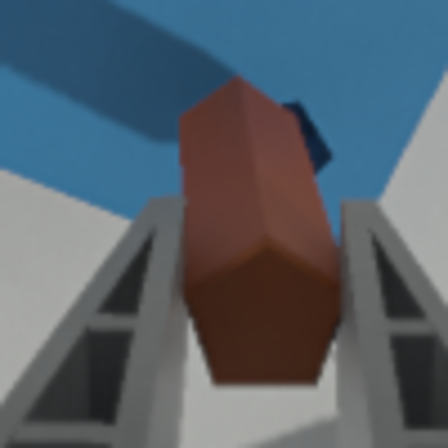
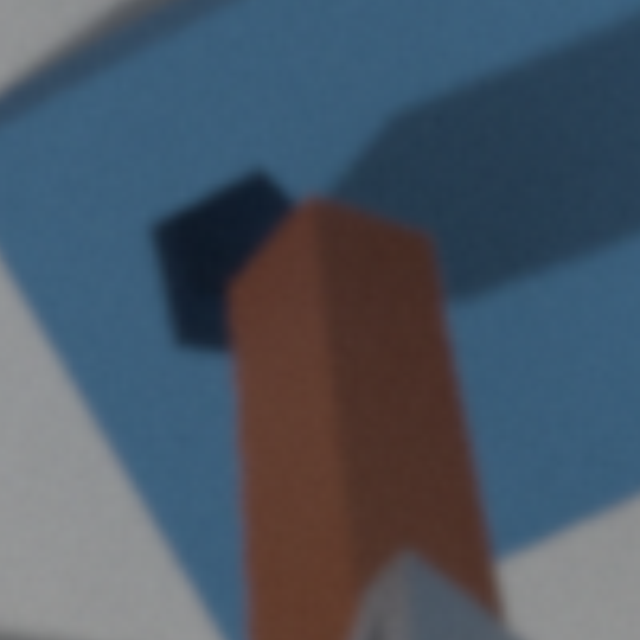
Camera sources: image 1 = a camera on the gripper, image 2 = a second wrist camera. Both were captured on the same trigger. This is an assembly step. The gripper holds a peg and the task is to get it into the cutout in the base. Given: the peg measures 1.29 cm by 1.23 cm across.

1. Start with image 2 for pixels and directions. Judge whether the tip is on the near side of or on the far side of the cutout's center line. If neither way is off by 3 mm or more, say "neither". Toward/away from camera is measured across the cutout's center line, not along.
neither
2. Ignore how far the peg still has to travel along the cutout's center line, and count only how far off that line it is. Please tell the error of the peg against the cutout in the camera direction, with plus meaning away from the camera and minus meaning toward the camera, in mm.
-1.6 mm
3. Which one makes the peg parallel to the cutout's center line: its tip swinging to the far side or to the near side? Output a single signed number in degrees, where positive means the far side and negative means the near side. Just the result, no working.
7
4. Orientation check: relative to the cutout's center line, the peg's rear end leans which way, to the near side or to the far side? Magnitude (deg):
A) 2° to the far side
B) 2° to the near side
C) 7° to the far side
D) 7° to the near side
C
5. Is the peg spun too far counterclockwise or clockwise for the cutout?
Counterclockwise
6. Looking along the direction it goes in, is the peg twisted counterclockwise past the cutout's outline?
Yes.
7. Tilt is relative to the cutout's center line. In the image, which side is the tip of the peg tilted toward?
Left
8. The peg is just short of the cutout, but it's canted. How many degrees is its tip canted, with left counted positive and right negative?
+6°
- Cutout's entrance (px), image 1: (275, 151)
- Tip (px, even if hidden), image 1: (237, 133)
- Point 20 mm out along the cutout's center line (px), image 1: (274, 223)
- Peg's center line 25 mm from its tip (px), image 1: (246, 190)
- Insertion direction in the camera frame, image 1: [0.01, -0.47, 0.88]
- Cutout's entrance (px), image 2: (247, 273)
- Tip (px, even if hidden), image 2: (338, 288)
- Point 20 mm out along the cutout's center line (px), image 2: (225, 367)
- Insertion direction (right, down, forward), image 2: [0.01, -0.45, 0.89]
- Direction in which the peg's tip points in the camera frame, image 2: [-0.07, -0.58, 0.81]
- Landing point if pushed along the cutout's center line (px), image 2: (341, 265)
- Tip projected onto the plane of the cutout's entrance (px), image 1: (238, 115)
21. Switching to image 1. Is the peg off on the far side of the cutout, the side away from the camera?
No
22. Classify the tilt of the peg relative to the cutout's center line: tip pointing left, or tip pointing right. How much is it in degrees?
Left, 3°
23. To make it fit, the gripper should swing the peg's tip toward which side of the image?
Right
